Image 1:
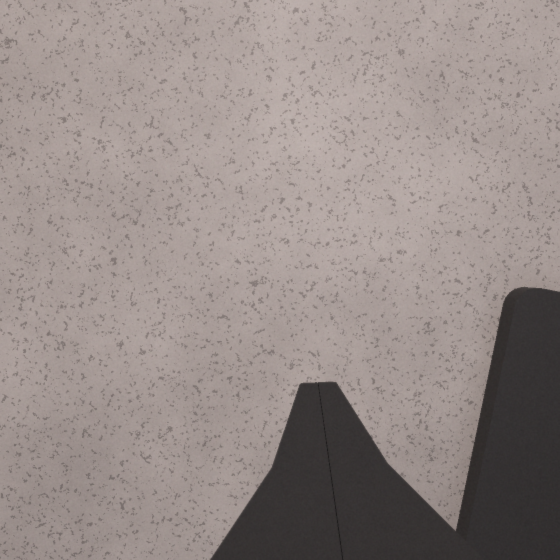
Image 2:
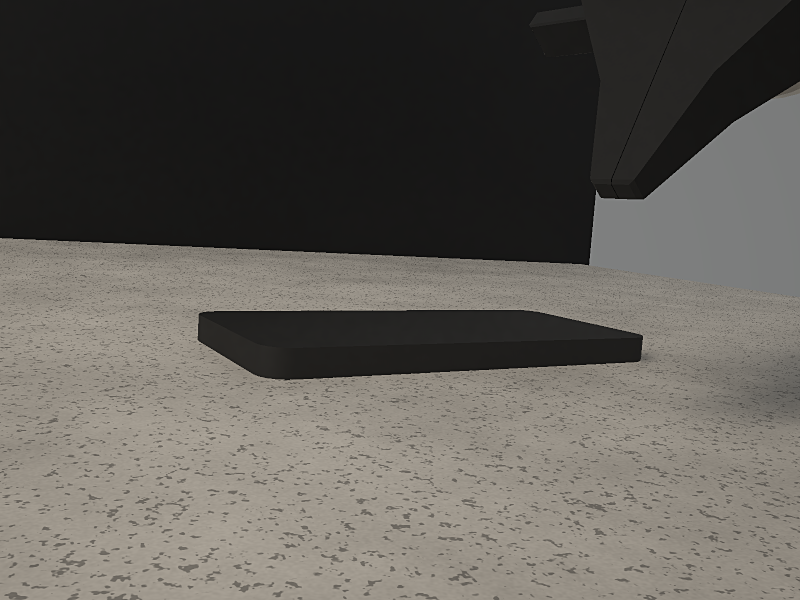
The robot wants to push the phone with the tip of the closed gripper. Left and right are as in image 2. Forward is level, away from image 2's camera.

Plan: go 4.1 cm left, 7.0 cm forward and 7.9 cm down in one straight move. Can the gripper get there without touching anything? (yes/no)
no
